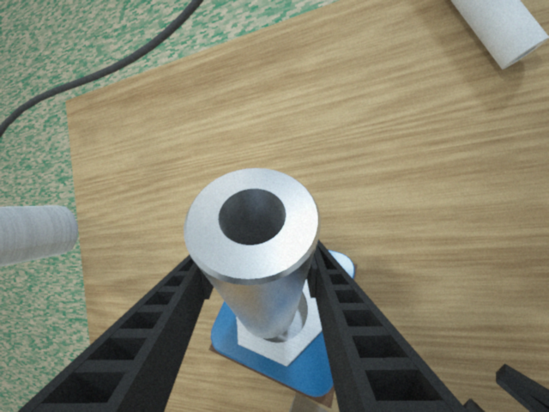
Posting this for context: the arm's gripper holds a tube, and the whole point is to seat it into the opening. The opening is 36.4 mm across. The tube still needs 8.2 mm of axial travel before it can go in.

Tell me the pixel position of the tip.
(267,305)
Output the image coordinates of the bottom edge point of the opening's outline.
(277,342)
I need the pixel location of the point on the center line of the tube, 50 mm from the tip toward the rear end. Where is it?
(262,276)
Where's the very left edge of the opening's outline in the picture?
(247,308)
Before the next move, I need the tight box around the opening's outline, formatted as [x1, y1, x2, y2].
[247, 277, 307, 342]
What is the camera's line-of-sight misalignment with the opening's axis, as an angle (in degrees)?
12°
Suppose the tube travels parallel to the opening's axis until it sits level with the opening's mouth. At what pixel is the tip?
(269,308)
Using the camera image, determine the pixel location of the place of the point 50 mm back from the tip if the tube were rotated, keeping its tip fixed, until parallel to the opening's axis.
(249,279)
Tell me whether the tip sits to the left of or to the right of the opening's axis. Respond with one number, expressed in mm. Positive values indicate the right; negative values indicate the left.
-5.0
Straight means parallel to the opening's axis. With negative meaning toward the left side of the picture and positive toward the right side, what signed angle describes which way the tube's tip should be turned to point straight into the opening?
+6°
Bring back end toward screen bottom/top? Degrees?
Toward screen bottom, 2°
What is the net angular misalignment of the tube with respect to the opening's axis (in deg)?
6°
